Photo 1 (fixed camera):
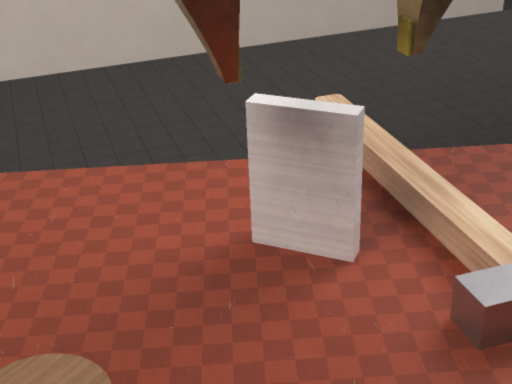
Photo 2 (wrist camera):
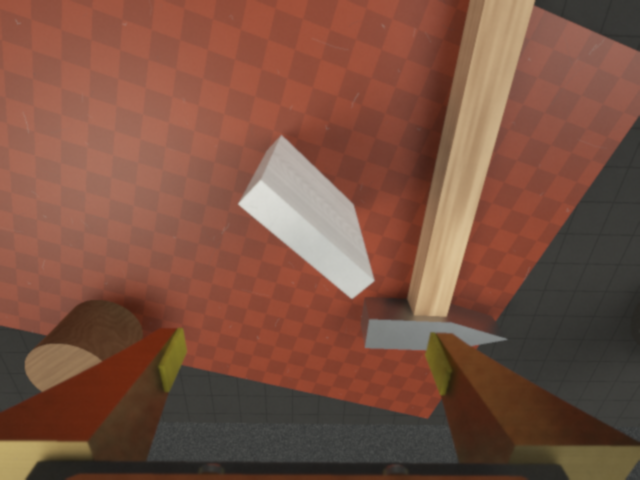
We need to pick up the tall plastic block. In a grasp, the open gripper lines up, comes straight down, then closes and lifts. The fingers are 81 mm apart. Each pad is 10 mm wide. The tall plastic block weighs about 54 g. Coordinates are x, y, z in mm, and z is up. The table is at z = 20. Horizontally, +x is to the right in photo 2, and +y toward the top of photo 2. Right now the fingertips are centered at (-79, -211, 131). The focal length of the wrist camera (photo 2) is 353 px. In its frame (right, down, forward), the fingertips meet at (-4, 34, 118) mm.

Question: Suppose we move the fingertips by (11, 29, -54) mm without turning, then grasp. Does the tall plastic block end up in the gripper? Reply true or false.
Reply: true
